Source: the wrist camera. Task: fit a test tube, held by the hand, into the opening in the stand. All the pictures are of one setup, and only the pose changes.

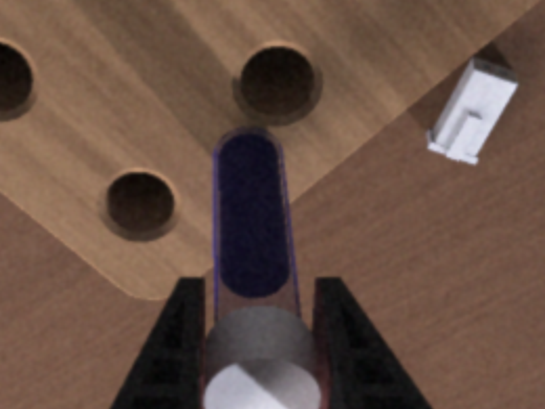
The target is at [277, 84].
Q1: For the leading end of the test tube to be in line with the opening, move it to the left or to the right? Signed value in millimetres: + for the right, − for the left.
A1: 7.0
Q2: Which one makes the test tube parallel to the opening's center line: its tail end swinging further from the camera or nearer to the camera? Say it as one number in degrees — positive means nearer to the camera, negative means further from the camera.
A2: 5
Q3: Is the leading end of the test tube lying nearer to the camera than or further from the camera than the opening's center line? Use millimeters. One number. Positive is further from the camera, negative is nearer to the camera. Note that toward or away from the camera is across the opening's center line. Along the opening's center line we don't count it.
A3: 13.0
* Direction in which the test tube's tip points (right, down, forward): [0.00, -0.61, 0.79]

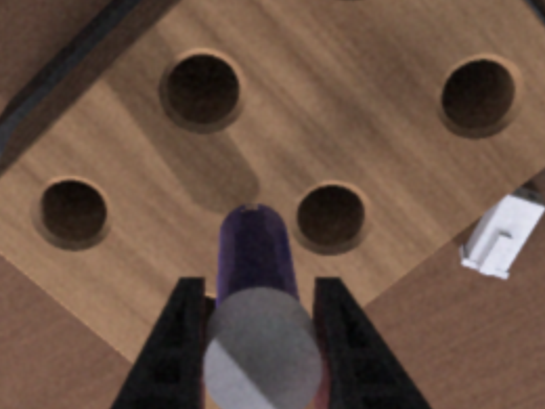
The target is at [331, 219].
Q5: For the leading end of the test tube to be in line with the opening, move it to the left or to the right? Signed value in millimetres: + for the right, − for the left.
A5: 16.4
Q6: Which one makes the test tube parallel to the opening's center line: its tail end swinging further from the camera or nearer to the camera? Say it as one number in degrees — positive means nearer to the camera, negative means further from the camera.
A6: -11
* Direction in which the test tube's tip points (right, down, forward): [0.02, -0.31, 0.95]

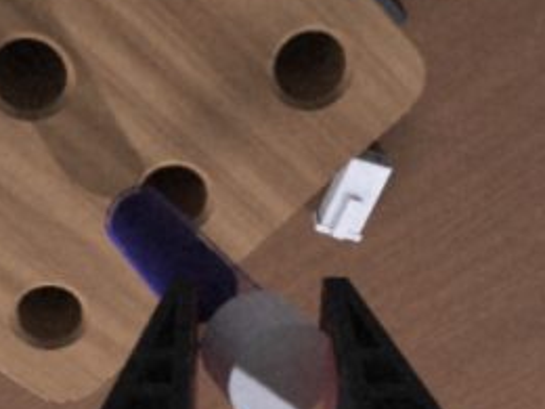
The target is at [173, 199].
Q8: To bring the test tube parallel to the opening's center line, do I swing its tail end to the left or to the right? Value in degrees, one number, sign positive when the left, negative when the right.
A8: 16
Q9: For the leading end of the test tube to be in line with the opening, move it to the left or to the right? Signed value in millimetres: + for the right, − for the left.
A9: 7.8
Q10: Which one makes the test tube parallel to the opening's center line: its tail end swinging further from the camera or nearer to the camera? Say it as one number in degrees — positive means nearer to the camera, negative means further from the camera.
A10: -5
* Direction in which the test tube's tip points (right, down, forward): [-0.38, -0.38, 0.85]

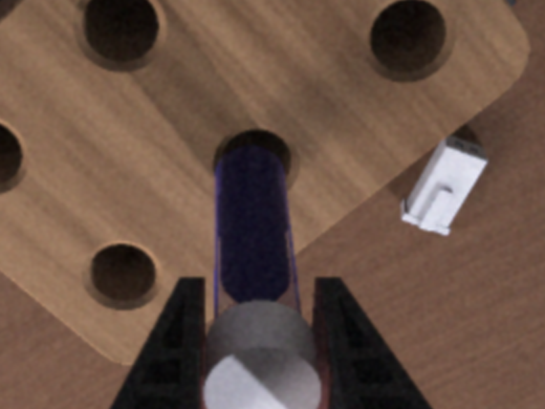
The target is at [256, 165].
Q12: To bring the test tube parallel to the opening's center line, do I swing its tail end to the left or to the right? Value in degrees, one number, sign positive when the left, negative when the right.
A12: -1
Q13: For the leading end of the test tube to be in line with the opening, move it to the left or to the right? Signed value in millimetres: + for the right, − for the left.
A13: 1.5
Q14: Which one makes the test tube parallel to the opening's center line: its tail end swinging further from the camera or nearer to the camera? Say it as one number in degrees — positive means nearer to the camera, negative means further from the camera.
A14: 2
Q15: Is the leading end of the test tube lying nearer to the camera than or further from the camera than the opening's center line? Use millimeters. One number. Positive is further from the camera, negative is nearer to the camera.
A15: 1.1
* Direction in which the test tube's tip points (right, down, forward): [0.00, -0.54, 0.84]

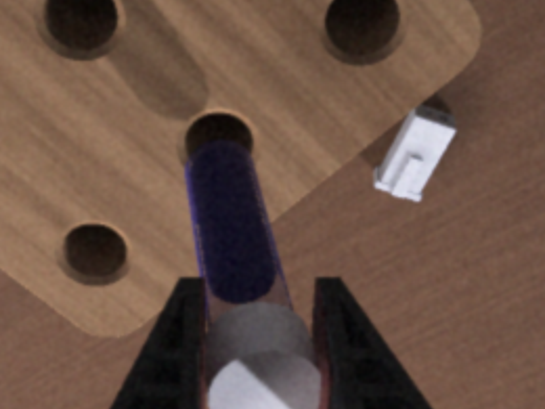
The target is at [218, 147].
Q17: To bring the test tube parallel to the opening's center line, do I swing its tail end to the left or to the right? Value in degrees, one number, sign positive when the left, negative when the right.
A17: 6
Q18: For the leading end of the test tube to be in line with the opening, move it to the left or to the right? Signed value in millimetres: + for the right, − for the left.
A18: 0.0
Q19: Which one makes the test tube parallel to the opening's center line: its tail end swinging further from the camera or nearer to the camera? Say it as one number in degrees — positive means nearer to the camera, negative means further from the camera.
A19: 0
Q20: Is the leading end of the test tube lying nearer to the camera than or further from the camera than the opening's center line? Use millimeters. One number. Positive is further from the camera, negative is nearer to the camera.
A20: 0.0
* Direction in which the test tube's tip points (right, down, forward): [-0.10, -0.56, 0.82]

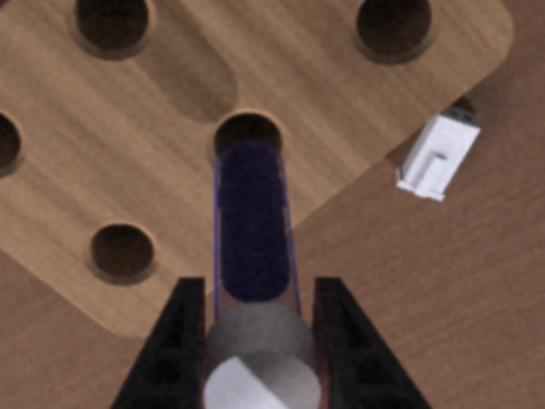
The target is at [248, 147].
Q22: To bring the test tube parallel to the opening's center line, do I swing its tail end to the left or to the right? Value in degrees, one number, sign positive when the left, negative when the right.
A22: 0
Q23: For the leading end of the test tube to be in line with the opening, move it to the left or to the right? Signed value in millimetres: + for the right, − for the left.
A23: 0.0
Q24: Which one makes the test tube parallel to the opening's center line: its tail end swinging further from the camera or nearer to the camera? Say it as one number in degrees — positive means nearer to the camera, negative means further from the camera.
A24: 0
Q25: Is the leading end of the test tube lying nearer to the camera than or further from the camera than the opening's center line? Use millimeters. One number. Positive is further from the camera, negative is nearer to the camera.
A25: 0.0
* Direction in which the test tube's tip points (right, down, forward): [0.00, -0.57, 0.82]

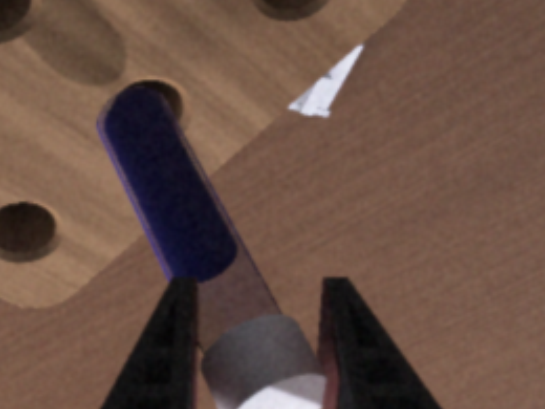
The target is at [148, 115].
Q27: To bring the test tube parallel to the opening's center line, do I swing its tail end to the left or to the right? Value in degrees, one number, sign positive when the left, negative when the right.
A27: 10
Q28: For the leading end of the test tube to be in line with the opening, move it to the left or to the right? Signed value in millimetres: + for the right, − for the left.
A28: 3.2
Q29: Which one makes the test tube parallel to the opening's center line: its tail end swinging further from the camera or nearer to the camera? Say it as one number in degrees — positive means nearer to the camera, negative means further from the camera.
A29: 9
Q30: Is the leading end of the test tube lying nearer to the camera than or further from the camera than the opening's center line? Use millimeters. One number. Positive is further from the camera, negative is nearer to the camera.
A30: -6.5
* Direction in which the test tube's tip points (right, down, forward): [-0.38, -0.73, 0.56]
